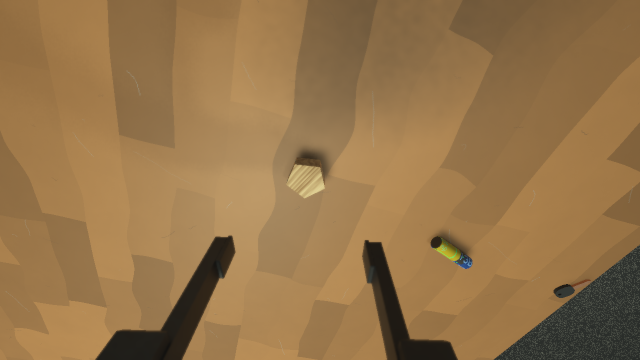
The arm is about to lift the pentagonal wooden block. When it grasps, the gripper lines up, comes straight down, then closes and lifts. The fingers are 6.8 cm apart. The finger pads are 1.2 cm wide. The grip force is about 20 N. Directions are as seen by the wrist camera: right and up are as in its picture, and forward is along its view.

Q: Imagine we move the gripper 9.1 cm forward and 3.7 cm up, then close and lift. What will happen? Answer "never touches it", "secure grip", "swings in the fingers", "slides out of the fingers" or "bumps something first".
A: secure grip
